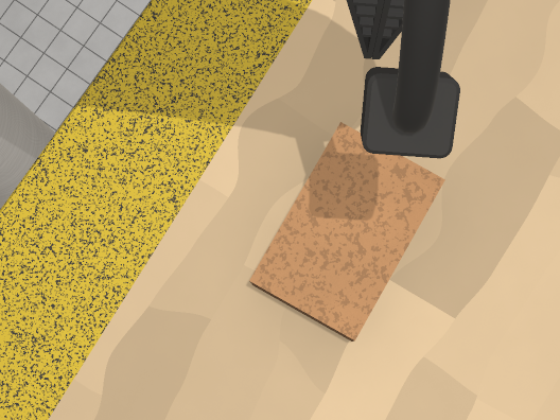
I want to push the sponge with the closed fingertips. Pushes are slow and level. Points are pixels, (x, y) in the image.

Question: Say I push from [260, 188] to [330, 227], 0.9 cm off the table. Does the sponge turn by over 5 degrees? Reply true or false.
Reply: false
